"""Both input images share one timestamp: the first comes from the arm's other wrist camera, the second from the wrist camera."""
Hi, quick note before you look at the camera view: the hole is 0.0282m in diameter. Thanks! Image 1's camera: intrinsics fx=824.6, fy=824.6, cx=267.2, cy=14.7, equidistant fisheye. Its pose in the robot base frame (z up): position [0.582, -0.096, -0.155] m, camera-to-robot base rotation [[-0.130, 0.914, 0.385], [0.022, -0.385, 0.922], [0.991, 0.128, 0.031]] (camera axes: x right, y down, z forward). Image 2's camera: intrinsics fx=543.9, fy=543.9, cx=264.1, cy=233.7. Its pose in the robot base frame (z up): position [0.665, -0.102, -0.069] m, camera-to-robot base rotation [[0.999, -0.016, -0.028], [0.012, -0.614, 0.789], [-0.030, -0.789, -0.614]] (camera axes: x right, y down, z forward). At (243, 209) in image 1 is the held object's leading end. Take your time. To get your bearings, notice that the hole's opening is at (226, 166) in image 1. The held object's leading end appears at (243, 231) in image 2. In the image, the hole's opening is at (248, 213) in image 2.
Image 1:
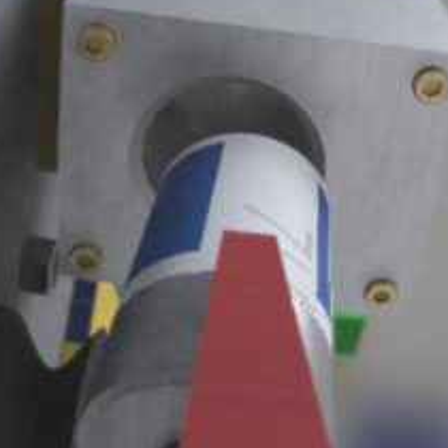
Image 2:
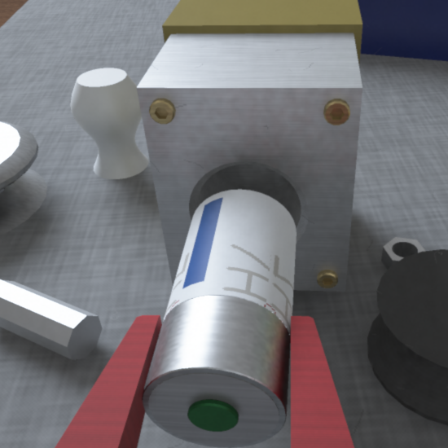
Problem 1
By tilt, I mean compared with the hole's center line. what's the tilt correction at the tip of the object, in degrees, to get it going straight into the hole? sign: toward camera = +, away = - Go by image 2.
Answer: -2.7°
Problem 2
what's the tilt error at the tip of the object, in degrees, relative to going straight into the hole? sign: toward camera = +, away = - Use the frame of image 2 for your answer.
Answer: +2.7°
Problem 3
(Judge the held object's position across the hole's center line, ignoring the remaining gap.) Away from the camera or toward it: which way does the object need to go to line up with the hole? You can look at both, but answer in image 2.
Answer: away
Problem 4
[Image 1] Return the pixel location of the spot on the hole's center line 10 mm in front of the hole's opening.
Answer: (222, 198)
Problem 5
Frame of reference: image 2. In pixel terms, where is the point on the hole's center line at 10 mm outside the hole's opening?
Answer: (244, 236)
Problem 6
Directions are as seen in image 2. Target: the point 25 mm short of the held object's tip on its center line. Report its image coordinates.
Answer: (231, 307)
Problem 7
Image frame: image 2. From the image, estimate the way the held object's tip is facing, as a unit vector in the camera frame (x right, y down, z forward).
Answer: [0.08, -0.65, 0.76]
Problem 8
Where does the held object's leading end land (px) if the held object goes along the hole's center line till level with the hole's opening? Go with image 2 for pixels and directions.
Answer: (248, 203)
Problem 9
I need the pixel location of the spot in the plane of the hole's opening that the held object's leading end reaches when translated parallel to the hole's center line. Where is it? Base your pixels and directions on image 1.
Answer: (246, 170)
